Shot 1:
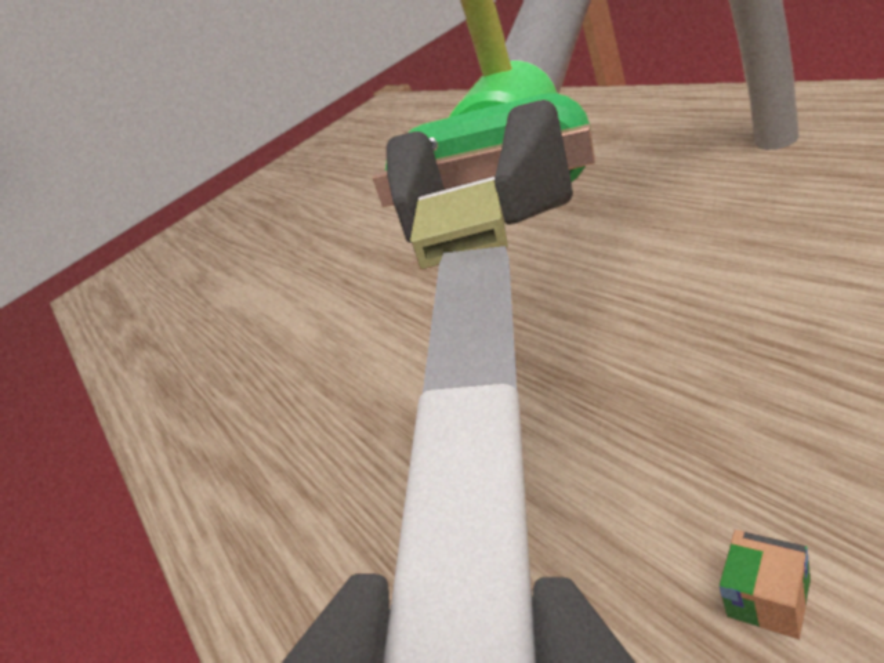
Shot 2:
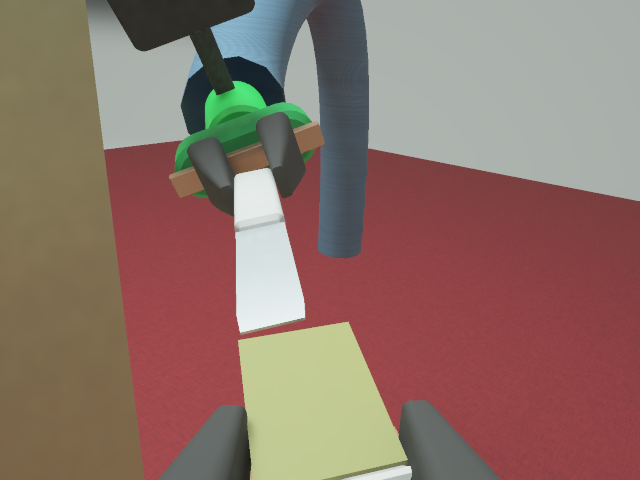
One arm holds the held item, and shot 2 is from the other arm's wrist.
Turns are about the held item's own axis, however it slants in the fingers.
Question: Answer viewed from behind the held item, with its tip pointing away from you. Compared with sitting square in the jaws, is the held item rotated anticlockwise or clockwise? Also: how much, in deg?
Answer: Anticlockwise, 8 degrees

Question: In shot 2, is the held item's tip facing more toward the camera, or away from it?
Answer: Toward

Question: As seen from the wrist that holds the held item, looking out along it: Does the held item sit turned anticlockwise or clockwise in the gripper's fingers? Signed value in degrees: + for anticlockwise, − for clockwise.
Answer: 8

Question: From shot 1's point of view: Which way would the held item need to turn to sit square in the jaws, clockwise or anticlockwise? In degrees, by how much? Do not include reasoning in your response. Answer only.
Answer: Clockwise, 8 degrees

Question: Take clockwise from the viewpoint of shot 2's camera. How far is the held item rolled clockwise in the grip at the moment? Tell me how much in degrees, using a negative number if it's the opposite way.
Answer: 8
